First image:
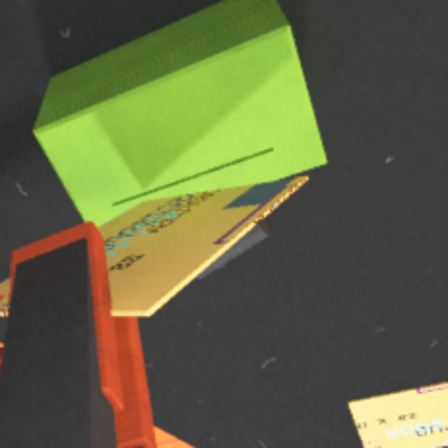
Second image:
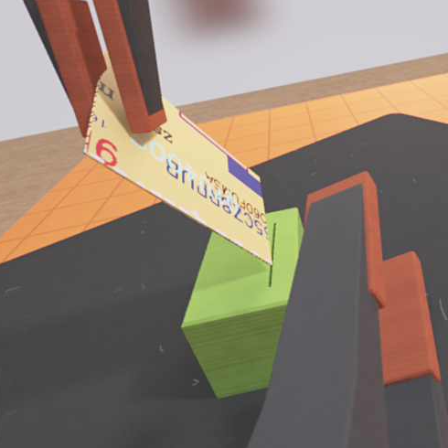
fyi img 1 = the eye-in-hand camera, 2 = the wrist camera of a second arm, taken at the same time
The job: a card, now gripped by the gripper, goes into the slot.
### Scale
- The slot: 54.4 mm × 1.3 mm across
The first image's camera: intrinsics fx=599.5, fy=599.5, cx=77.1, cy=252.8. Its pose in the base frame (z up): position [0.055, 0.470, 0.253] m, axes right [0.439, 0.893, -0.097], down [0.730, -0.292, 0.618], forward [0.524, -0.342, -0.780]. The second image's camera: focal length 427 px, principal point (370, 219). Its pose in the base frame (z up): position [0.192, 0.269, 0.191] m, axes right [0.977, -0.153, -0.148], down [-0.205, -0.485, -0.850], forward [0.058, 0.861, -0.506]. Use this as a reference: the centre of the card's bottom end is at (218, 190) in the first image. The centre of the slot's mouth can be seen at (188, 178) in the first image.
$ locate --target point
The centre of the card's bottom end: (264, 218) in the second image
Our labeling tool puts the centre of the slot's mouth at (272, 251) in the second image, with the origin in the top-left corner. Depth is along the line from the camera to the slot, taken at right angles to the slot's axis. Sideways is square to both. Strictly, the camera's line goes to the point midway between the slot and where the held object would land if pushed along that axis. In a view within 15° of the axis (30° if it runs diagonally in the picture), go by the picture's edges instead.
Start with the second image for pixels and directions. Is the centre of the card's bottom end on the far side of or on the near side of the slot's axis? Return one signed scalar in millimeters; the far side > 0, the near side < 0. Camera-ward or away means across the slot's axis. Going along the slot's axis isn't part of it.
9
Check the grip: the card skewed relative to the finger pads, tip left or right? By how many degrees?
27° right
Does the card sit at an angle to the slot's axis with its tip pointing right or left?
right
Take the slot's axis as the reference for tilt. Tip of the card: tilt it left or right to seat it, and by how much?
Left by 27°
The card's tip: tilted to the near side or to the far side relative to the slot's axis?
far side
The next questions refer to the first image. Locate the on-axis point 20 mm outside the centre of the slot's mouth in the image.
(191, 213)
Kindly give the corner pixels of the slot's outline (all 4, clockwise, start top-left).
(114, 202), (269, 148), (270, 151), (115, 205)
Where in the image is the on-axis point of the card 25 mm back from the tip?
(179, 217)
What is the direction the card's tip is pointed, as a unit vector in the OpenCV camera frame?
[0.59, -0.36, 0.72]
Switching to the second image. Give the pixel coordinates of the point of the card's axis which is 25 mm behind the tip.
(228, 191)
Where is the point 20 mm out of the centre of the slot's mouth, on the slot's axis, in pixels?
(260, 215)
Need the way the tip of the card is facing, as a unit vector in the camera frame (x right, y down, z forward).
[0.43, 0.45, 0.78]
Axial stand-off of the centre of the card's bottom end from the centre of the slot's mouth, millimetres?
13 mm
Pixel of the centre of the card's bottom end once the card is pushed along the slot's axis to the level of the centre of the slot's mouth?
(272, 241)
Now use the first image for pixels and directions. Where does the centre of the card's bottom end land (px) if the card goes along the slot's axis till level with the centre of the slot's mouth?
(214, 168)
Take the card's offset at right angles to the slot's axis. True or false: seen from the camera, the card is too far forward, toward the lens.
True
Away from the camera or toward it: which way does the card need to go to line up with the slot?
away
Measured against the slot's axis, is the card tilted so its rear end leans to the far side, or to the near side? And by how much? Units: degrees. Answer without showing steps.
18° to the near side
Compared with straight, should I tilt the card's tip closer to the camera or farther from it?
Closer to the camera.
